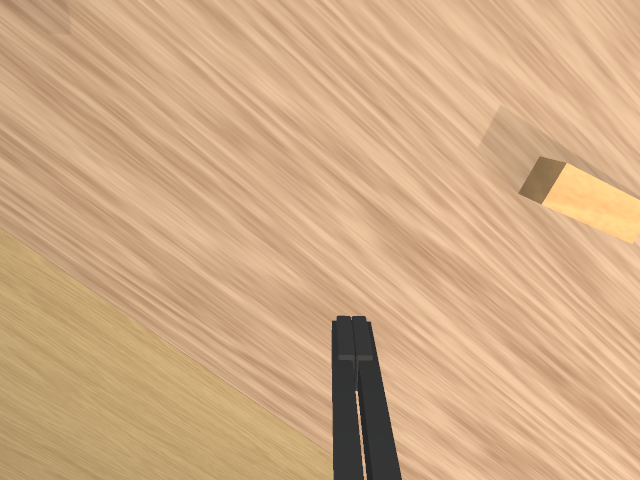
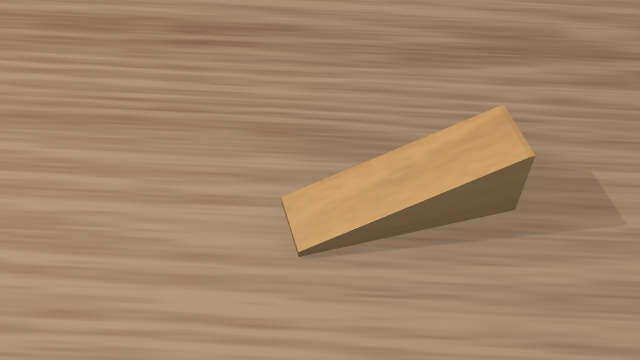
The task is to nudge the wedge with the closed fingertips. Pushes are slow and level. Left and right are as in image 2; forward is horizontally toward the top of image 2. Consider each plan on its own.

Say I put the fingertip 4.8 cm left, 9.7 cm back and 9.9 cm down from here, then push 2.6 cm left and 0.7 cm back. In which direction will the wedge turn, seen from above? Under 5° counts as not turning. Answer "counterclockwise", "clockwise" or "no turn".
no turn

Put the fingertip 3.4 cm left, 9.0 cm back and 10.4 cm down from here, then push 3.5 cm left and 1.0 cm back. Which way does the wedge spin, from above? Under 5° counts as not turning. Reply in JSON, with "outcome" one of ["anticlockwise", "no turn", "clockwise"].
{"outcome": "no turn"}

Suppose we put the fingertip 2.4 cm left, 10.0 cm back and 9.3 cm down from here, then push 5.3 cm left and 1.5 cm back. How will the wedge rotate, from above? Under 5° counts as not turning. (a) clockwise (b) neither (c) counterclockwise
a

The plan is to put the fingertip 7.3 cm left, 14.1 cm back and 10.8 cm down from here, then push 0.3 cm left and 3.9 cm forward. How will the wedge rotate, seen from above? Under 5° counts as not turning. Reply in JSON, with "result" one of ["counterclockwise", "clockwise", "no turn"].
{"result": "counterclockwise"}

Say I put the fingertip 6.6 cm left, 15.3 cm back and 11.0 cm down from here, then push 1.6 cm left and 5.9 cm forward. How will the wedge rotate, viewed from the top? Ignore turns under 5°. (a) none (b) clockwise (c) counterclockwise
c

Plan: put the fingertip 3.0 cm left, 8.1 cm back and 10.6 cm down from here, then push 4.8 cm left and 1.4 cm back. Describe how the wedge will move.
It slides, and turns counterclockwise by about 10° (seen from above).

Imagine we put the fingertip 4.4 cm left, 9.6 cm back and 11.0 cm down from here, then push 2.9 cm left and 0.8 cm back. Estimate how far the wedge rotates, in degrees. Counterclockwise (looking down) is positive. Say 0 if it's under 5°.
0

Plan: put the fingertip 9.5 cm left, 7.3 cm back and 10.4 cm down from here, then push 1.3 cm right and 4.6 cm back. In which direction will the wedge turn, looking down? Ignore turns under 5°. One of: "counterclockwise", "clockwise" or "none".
clockwise

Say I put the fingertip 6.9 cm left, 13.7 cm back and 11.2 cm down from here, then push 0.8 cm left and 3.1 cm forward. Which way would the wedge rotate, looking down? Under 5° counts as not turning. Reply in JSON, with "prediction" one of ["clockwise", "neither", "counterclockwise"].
{"prediction": "counterclockwise"}

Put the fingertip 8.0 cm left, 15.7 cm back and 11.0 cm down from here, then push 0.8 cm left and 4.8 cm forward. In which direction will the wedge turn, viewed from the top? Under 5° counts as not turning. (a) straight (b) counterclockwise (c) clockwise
b
